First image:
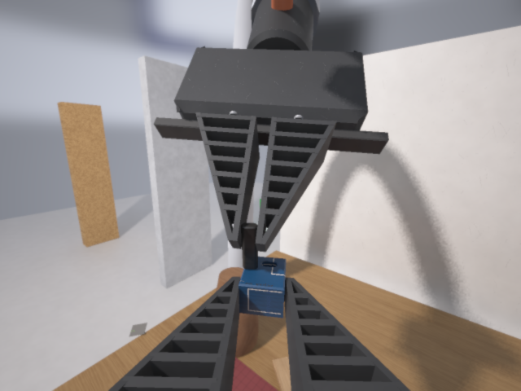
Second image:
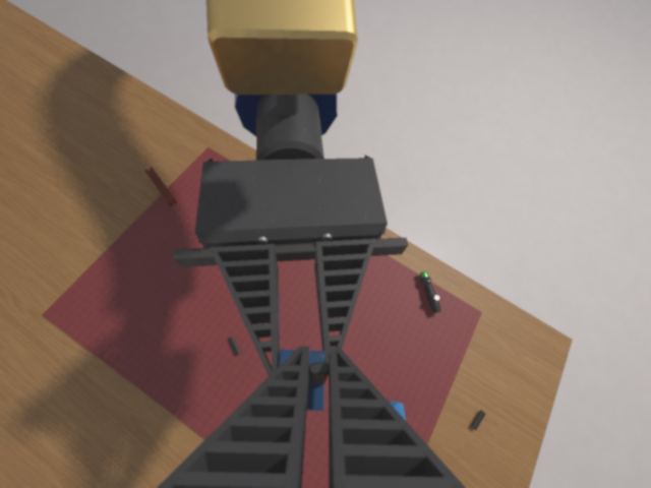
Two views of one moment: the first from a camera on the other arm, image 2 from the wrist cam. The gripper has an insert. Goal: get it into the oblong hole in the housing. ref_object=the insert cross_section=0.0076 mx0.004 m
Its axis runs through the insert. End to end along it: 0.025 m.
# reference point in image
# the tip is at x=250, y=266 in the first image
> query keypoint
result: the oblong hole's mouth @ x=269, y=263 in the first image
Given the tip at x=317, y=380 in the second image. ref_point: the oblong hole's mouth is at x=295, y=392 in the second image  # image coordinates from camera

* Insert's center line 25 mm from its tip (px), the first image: x=249, y=224
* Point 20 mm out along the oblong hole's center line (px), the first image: x=270, y=228
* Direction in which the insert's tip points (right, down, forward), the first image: [0.00, 0.88, 0.47]
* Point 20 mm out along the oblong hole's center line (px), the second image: x=294, y=394
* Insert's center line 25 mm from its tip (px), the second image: x=319, y=368
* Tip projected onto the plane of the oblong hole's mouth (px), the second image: x=317, y=380
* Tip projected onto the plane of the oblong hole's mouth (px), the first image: x=250, y=268
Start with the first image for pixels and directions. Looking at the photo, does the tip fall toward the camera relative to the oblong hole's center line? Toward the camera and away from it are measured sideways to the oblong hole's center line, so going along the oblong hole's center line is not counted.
Yes
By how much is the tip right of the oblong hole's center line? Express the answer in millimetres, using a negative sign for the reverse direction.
-9.4
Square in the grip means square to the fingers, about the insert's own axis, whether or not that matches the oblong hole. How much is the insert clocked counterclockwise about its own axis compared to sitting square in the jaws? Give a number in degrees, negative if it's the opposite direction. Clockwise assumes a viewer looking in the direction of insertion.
5
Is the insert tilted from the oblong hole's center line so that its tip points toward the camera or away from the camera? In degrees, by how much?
Away, 9 deg
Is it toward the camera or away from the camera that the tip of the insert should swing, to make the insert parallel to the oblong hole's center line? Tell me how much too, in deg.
Toward, 9 deg
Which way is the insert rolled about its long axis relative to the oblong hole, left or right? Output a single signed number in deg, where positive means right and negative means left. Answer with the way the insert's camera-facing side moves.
4
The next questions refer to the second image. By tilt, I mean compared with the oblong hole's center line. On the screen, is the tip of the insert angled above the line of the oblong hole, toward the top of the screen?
No
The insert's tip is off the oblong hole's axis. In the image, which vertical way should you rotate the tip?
Up
